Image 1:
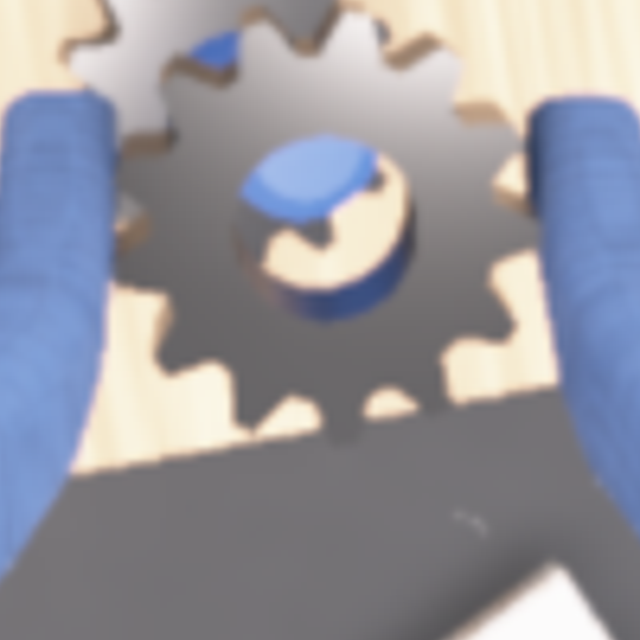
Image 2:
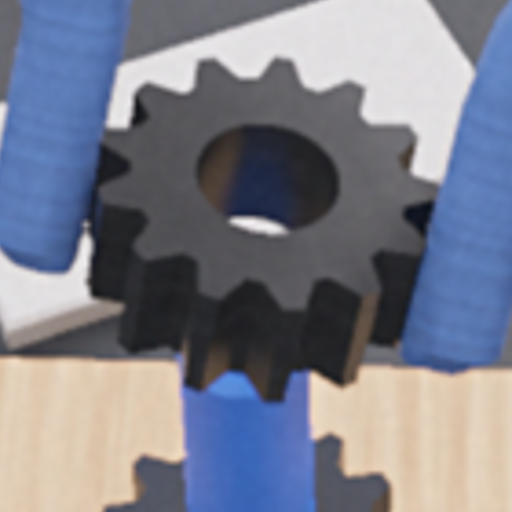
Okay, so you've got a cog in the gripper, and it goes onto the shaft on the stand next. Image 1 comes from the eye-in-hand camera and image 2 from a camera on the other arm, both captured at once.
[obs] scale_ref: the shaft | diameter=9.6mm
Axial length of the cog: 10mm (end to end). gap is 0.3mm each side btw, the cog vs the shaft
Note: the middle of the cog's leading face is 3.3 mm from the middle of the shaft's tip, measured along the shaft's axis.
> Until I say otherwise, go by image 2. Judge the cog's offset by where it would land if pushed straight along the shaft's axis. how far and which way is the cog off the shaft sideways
0.7 mm right
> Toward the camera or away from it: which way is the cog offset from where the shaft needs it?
Away
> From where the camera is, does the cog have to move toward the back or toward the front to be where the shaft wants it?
front
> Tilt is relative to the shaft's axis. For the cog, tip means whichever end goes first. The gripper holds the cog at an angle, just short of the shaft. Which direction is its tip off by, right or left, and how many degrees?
Left, 9 degrees
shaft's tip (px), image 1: (306, 142)
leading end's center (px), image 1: (317, 199)
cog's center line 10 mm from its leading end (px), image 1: (325, 229)
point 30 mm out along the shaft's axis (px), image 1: (423, 207)
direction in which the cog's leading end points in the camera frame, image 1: [-0.02, -0.02, 1.00]
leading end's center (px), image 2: (249, 272)
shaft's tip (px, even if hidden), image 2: (242, 333)
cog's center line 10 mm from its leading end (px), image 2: (268, 178)
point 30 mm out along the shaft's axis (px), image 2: (229, 40)
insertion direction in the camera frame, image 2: [0.05, 0.70, 0.71]
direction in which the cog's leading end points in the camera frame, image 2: [-0.11, 0.70, 0.70]
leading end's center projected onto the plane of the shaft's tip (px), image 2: (250, 301)
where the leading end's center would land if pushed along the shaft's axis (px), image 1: (306, 192)
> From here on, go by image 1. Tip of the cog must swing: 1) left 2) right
1
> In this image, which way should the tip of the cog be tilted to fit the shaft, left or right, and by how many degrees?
Left, 9 degrees
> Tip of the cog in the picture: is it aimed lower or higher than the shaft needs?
higher
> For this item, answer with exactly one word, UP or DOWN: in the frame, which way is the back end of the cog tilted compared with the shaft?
DOWN
